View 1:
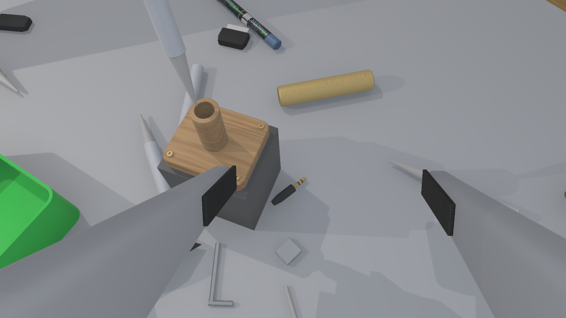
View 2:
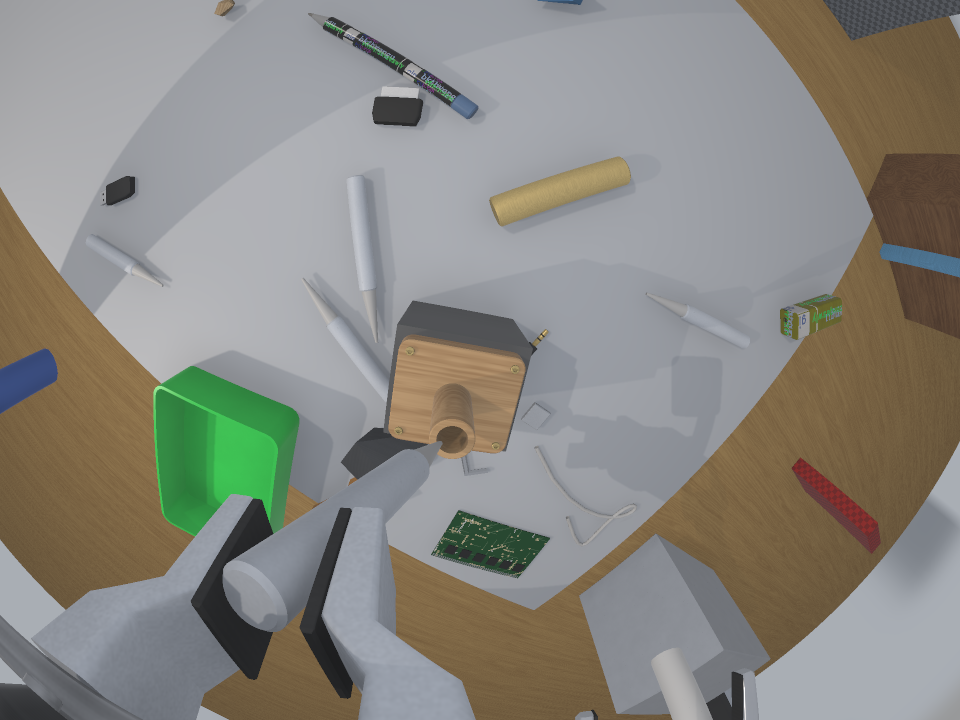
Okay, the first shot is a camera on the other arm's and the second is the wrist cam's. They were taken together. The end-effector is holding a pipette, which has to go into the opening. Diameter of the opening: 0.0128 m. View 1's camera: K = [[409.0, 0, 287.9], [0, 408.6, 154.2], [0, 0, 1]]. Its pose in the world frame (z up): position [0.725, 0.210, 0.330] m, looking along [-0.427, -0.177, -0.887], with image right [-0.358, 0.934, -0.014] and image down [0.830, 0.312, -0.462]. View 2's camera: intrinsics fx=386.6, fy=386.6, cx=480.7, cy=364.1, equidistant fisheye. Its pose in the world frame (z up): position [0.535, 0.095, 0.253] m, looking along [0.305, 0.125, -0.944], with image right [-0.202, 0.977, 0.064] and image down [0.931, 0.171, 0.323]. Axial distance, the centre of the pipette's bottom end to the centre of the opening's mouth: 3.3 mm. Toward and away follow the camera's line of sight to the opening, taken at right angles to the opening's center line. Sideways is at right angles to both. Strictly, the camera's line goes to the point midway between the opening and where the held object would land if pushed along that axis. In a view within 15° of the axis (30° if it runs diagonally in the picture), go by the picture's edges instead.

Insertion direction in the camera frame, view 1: [0.01, 0.46, 0.89]
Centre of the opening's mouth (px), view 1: [204, 110]
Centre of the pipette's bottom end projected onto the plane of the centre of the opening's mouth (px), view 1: [197, 108]
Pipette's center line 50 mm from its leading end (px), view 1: [167, 29]
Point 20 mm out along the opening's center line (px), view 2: [452, 468]
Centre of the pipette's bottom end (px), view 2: [440, 443]
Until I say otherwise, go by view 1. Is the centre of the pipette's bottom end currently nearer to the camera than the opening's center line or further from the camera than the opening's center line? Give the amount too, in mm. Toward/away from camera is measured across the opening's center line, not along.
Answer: Further, 3.0 mm
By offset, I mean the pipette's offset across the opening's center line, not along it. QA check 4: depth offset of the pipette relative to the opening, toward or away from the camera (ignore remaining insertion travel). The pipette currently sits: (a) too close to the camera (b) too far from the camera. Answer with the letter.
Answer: b
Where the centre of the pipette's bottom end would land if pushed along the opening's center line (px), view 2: [440, 439]
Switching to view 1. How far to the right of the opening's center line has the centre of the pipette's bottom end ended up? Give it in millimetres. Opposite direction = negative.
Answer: -3.8
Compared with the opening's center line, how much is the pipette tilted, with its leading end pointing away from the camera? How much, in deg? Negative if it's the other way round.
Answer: -22
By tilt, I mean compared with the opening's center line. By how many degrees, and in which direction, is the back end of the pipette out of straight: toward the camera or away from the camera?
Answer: 22°, away from the camera
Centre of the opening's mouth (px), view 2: [452, 440]
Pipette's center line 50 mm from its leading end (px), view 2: [395, 481]
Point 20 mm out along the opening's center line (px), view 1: [197, 90]
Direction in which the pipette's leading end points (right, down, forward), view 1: [0.16, 0.73, 0.67]
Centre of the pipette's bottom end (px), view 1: [196, 105]
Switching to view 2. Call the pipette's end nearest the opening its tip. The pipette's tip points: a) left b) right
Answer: b
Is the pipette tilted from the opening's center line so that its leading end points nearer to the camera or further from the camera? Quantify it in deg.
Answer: Further, 18°
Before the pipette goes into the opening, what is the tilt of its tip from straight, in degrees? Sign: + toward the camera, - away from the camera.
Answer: -18°
